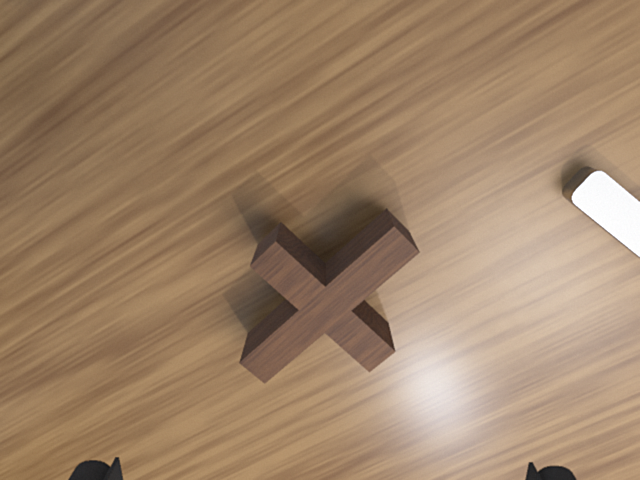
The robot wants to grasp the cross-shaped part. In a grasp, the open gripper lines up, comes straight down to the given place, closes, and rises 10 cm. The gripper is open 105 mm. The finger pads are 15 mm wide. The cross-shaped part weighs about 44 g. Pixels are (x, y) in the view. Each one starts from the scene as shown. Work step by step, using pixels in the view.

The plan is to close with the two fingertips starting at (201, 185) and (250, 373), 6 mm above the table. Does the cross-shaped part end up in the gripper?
Way in: clear.
The fingers overlap it by 21 mm from their tips.
They only catch its edge, so the first finger pushes it aside.
Answer: No.

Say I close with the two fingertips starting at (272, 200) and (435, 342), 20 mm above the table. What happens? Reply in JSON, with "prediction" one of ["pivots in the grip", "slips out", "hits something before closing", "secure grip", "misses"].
Way in: clear.
The fingers overlap it by 7 mm from their tips.
Width at the pads: 17 mm
Once gripped, the pads press on it head-on.
Weight: about 44 g
Center of mass: (325, 296), 21 mm horizontally from the middle of where it's gripped
The pads can hold that.
Answer: {"prediction": "secure grip"}
